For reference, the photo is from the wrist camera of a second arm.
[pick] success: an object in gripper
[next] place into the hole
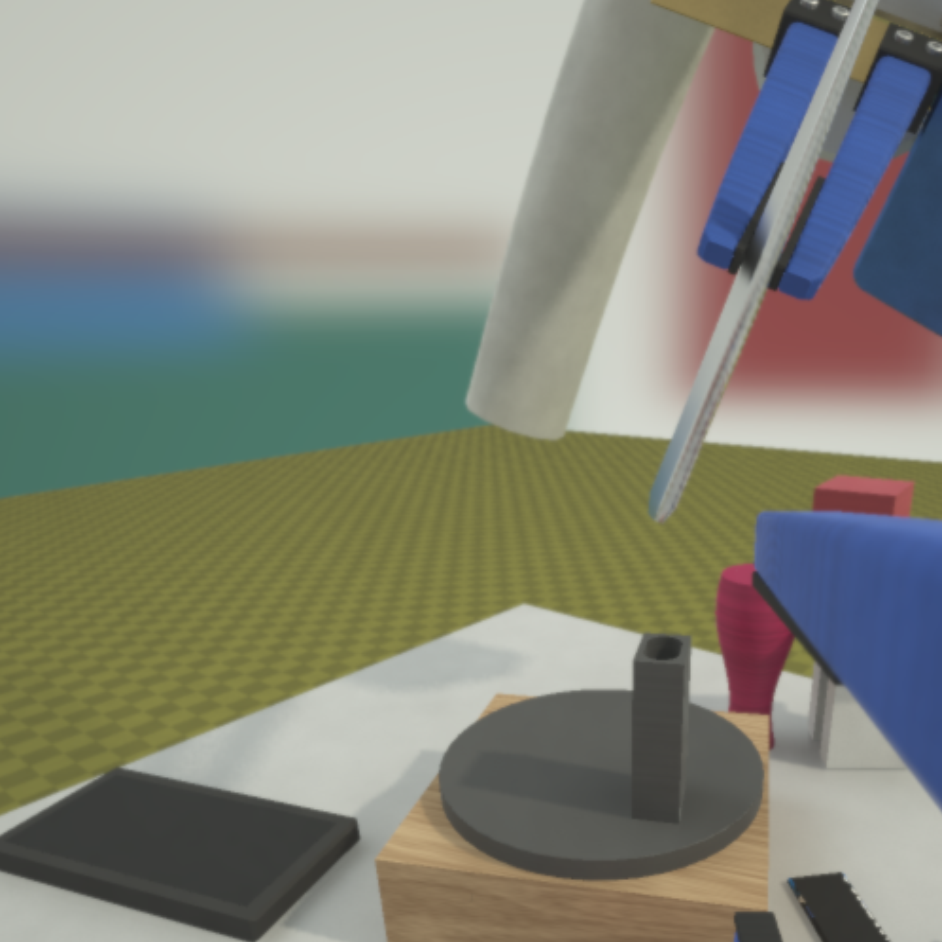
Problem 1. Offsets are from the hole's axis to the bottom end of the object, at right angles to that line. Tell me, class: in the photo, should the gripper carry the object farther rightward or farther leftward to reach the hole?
It should carry it farther rightward.
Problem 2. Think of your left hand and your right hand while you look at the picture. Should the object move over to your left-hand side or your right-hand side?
It should move over to the right-hand side.
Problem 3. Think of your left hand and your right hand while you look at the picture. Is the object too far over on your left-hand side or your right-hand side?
It's too far over on the left-hand side.
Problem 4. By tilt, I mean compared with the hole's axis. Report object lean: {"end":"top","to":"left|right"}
{"end":"top","to":"right"}
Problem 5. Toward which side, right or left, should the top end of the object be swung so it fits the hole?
left
